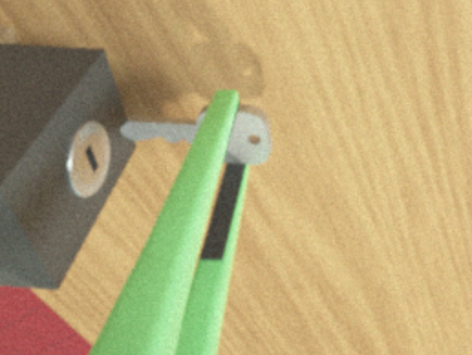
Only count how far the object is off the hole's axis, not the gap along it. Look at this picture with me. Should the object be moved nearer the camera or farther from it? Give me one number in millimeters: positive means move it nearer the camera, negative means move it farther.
+8 mm

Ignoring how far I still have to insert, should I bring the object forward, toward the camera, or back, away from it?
I should bring it forward.

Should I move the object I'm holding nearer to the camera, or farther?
I should move it nearer.

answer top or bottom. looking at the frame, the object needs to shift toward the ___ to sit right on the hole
bottom
